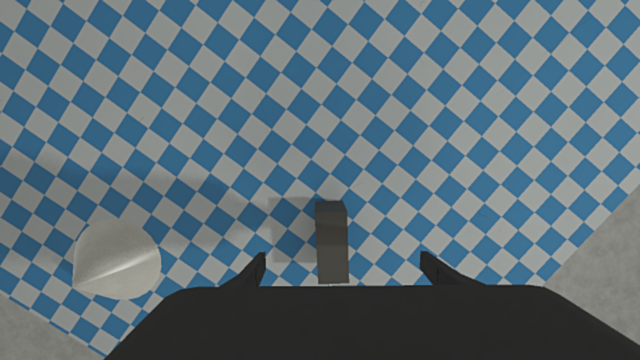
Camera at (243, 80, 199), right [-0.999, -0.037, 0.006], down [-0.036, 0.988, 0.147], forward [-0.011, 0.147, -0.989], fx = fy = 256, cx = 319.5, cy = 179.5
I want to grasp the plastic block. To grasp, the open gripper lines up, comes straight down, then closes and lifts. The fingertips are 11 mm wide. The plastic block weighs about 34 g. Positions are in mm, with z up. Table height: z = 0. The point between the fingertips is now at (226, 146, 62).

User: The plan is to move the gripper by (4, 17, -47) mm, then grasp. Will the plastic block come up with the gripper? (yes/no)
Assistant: yes

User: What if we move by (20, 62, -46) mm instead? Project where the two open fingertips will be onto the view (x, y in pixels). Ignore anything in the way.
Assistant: (252, 306) and (364, 305)

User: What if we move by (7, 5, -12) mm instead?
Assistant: (258, 258) and (400, 257)
